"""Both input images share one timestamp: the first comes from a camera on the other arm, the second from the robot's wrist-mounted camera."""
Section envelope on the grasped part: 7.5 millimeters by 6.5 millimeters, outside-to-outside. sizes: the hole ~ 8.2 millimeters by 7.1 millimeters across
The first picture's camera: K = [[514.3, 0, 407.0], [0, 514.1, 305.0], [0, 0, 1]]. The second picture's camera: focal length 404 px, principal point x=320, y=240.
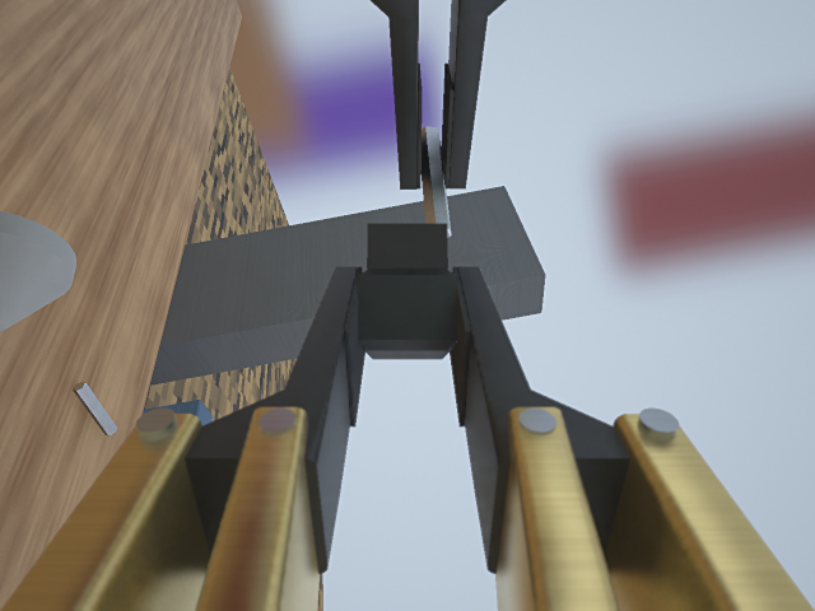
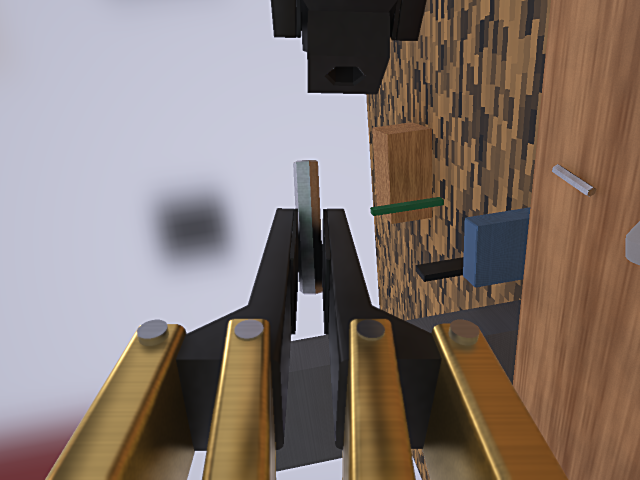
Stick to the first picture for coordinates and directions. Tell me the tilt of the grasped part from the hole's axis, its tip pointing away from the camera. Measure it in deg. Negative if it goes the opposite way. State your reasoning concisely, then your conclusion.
Tip at x=439, y=235
30 mm back along its center line: x=430, y=154
If it were straight, that would be at x=437, y=140
The difference has a component of 11.0 px farther from the camera
At about 1.7 px/mm, that's 11.0 / 1.7 = 6.5 mm
Its tail end leans asin(6.5 / 30) = 13° that way, so its tip points closer to the camera
Answer: -13

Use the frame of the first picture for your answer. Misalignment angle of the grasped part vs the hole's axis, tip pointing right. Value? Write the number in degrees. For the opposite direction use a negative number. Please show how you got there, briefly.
Tip at x=439, y=235
30 mm back along its center line: x=430, y=154
If it were straight, that would be at x=437, y=140
The difference has a component of 7.0 px left
At about 3.27 px/mm, that's 7.0 / 3.27 = 2.1 mm
Its tail end leans asin(2.1 / 30) = 4° that way, so its tip points right
Answer: 4

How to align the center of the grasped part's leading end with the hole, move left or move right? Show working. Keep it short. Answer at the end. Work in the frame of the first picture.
Tip at x=439, y=235, hole at x=407, y=236
Gap along the axis ≈ 10.6 mm
Pushed straight in, it lands at x=439, y=270
Its miss has a component of 31.7 px right
Scale that way ≈ 3.9 px/mm
Offset = 31.7 / 3.9 = 8.1 mm
Answer: Left

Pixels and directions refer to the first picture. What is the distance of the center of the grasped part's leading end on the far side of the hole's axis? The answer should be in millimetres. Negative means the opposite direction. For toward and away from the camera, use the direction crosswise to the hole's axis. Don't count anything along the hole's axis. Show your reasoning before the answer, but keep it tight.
The first picture: tip at x=439, y=235, hole at x=407, y=236
The second picture: tip at x=305, y=161, hole at x=345, y=76
Let g be the gap along the axis, d the offset away from the first picture's camera, and s the offset to the right in the first picture
s ≈ 8.1 mm
In the first picture it looks 0.2 mm out along the axis: 0.94 g - 0.35 d + 0.01 s = 0.2
In the second picture it looks 22.4 mm out along the axis: 0.87 g + 0.49 d - 0.06 s = 22.4
Solving: g = 10.5 mm, d = 28.0 mm
Answer: 28.0

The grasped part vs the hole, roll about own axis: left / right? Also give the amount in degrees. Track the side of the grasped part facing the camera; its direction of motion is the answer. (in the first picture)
Right, 14°

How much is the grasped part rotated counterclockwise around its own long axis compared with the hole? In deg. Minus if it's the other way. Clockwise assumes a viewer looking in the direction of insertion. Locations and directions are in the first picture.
14

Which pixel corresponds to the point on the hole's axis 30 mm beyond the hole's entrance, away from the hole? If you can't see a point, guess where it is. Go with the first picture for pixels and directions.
x=407, y=119

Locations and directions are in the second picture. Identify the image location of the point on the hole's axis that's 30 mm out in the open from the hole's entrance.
x=344, y=207

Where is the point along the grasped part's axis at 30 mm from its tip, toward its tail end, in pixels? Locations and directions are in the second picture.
x=310, y=263

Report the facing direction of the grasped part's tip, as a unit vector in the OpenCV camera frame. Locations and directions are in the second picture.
[-0.05, -0.99, -0.09]

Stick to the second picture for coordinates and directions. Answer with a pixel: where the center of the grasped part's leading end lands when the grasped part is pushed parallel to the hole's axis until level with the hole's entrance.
x=305, y=126
